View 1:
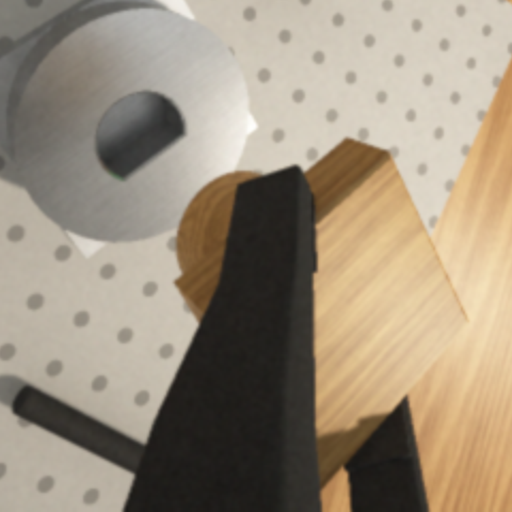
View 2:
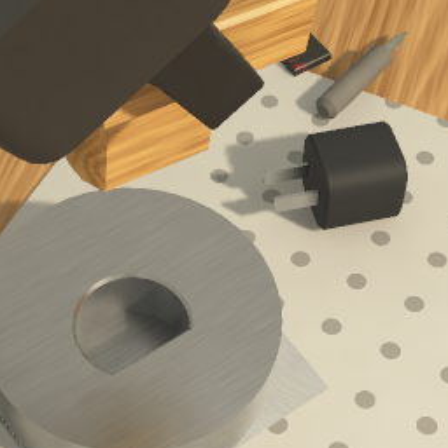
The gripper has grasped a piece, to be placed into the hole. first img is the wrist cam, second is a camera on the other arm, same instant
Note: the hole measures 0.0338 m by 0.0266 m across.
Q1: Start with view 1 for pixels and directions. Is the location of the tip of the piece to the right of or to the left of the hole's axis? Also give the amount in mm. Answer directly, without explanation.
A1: 0 mm
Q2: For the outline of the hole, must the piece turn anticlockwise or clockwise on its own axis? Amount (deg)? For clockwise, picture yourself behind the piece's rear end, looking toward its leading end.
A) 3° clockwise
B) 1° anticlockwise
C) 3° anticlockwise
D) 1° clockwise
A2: C
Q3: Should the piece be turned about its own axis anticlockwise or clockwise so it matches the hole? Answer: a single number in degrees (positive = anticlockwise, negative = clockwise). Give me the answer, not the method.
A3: 3
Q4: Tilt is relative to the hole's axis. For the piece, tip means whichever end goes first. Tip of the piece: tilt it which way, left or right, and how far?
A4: 3° to the right
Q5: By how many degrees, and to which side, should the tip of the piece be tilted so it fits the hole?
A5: 3° to the right
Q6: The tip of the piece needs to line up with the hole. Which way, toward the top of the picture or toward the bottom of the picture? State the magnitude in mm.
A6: 0 mm
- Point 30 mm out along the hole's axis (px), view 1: (167,163)
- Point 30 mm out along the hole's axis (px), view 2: (134,271)
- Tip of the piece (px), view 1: (235,233)
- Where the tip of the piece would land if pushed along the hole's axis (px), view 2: (132,324)
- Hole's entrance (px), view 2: (133,324)
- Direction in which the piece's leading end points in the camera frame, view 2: [-0.11, 0.52, 0.85]
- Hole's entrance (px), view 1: (142,137)
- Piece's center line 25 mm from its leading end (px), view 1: (284,269)
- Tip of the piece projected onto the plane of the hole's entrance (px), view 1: (142,136)
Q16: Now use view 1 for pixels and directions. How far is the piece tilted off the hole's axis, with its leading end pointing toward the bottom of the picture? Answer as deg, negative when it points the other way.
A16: 5
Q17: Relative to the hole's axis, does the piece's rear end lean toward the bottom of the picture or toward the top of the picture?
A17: Up
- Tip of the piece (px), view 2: (135,142)
